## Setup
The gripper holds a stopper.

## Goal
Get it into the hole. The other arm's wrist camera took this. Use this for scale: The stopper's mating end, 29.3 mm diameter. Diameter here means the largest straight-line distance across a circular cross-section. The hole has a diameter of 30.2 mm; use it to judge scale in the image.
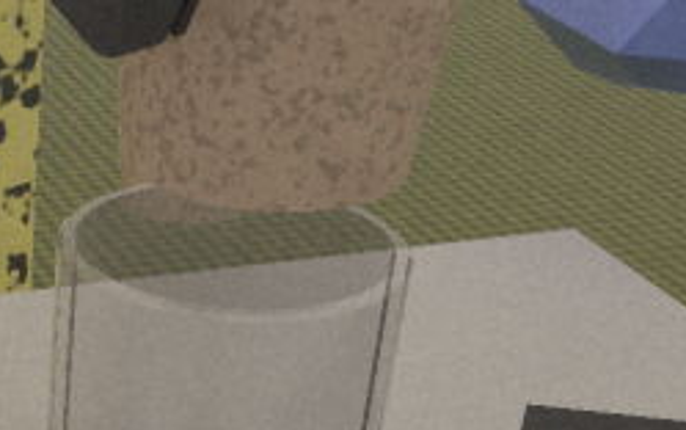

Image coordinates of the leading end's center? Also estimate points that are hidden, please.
(264, 157)
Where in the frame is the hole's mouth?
(234, 242)
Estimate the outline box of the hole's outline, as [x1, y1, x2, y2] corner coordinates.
[74, 182, 395, 309]
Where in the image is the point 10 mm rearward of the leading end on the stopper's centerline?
(278, 43)
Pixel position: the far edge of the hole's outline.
(241, 184)
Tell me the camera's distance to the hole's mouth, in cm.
19.0 cm
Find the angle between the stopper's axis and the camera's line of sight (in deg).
70°
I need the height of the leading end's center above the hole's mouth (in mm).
8.8 mm
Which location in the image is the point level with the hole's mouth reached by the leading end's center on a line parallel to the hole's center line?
(252, 251)
